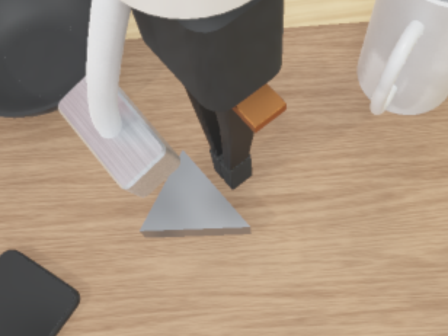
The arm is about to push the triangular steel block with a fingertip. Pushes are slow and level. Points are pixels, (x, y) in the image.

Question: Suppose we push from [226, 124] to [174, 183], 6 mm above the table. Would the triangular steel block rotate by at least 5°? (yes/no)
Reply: yes
